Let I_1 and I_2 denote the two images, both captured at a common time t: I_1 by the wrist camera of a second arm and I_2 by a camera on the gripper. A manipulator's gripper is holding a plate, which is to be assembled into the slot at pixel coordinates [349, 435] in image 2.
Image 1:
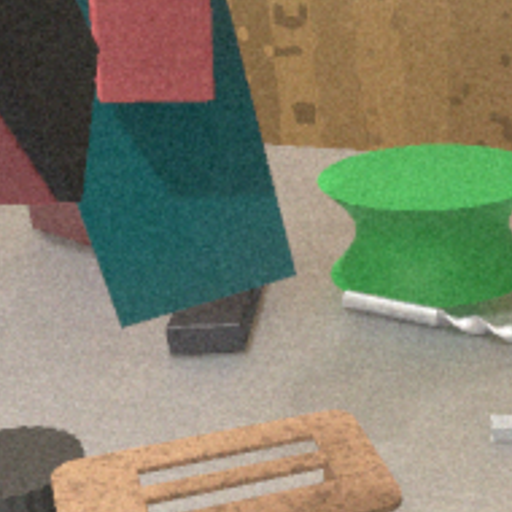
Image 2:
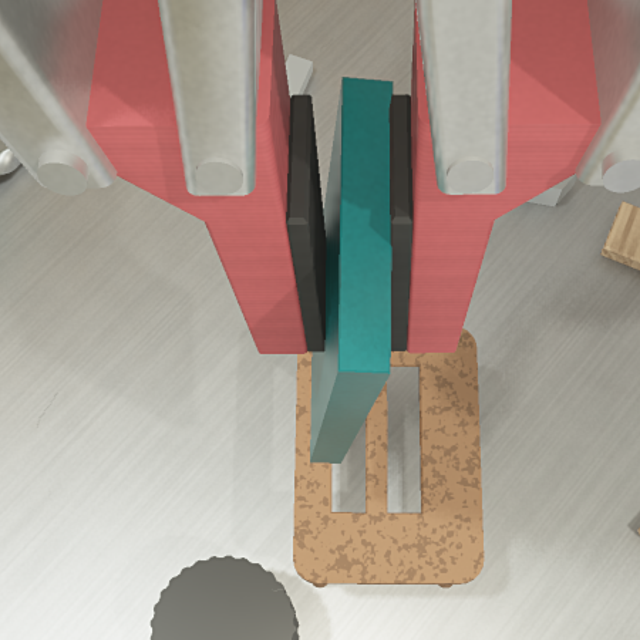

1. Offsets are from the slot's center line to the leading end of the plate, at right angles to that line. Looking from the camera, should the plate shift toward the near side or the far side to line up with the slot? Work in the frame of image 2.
Near side
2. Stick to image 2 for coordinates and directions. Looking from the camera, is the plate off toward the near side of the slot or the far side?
Far side
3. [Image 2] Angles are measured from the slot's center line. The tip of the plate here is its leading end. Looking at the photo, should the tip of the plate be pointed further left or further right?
It should be pointed further right.
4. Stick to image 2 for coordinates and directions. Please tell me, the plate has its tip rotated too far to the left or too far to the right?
Too far to the left.
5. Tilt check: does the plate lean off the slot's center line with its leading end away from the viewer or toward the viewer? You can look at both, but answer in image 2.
Away
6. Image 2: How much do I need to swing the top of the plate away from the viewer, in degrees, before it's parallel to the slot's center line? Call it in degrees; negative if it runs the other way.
9
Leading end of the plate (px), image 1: (207, 295)
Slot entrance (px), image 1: (230, 458)
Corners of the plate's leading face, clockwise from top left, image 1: (117, 315), (289, 263), (297, 275), (121, 329)
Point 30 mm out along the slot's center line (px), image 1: (210, 323)
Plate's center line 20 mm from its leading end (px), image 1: (179, 202)
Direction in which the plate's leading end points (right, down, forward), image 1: [0.13, 0.80, 0.59]
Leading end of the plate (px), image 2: (326, 374)
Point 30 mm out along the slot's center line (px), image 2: (350, 386)
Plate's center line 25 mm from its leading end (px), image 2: (336, 336)
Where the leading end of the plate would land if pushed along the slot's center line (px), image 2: (329, 432)
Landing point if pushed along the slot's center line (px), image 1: (229, 447)
